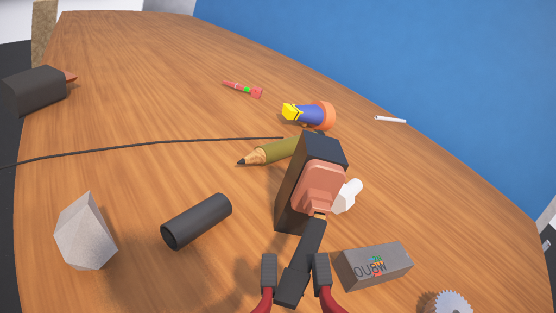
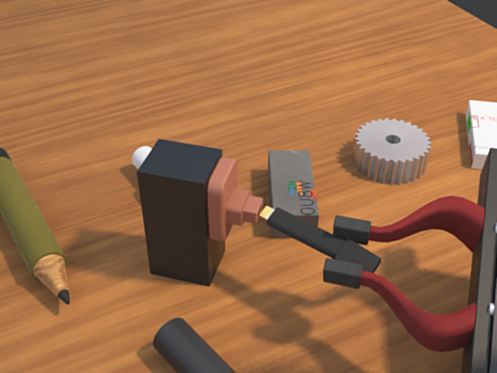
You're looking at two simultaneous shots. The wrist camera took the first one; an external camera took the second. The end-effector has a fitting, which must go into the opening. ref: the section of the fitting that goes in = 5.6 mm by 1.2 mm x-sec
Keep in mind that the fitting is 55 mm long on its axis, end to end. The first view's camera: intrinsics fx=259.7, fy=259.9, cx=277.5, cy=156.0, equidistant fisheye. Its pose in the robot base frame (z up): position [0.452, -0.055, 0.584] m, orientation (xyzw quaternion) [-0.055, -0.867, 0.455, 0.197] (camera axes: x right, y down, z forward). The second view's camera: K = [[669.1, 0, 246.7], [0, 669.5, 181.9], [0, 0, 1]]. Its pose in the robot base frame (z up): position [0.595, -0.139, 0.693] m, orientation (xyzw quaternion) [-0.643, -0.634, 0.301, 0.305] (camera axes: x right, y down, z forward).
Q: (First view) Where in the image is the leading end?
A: [320, 215]

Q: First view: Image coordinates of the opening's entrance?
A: [319, 213]

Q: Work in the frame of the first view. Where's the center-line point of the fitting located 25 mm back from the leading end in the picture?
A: [307, 249]

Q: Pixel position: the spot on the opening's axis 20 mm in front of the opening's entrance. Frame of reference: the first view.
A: [324, 244]

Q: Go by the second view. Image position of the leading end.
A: [263, 211]

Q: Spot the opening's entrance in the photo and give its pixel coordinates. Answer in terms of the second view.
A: [259, 210]

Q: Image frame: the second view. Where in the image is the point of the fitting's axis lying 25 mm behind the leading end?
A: [312, 235]

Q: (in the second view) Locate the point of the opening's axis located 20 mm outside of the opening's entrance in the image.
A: [305, 219]

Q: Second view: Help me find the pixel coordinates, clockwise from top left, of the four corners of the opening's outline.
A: [261, 204], [261, 207], [257, 216], [257, 213]

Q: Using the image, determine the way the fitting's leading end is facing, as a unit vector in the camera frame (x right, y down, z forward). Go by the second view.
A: [-0.80, -0.39, 0.46]

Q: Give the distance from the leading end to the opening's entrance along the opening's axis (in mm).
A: 1.4

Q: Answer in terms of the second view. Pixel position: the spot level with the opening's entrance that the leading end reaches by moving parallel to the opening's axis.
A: [259, 210]

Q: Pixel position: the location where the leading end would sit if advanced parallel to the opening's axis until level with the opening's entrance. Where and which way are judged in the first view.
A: [320, 213]

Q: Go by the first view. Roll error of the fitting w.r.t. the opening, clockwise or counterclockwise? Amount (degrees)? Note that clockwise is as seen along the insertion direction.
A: Can't tell exactly from this view: probably between 9° counterclockwise and 40° counterclockwise. I'd look again from closer, or from another side.

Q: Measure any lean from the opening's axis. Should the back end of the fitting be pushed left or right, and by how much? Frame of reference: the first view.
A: Right, 19°

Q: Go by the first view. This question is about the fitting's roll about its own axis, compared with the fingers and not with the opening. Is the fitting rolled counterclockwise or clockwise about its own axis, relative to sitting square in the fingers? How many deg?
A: Hard to tell from this view: probably between 10° clockwise and 21° counterclockwise. A closer look or another angle would help.

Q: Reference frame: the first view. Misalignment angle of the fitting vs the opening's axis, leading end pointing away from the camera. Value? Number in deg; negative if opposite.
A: 11

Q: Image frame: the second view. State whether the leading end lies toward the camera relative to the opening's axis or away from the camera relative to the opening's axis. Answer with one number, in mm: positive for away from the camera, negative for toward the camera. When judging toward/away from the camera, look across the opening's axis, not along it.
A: 0.1

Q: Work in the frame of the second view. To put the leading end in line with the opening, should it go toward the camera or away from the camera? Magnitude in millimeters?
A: 0.1 mm toward
